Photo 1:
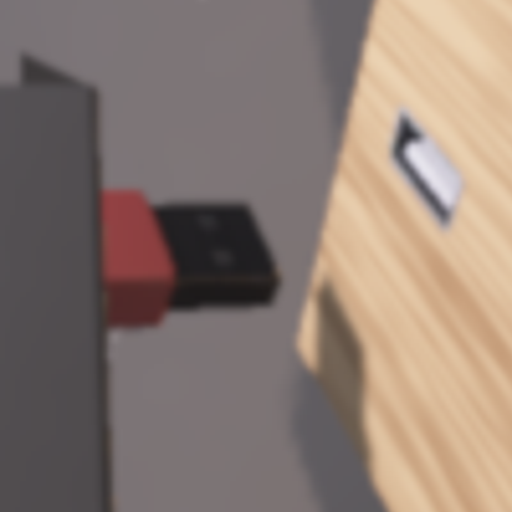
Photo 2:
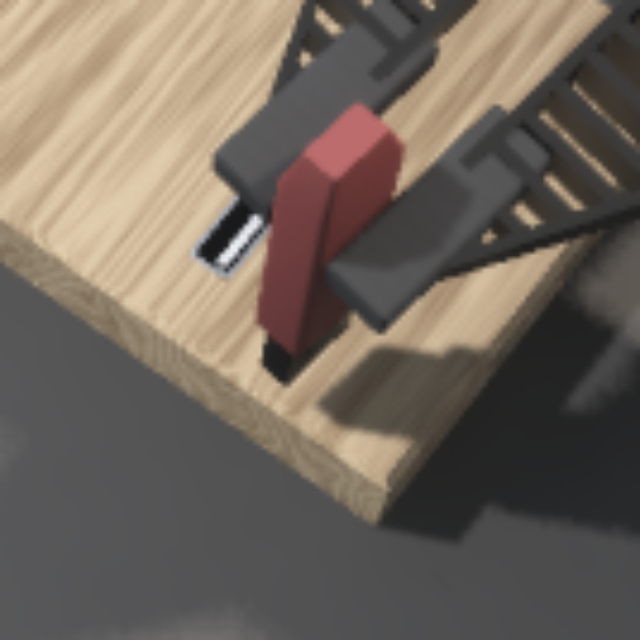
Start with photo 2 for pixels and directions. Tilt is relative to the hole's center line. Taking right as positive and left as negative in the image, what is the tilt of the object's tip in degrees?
2°

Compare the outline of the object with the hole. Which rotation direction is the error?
Clockwise

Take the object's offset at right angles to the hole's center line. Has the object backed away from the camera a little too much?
No

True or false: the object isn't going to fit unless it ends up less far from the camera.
False

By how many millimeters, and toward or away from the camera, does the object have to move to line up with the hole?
17.5 mm away from the camera.

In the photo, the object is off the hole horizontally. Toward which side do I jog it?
The left side
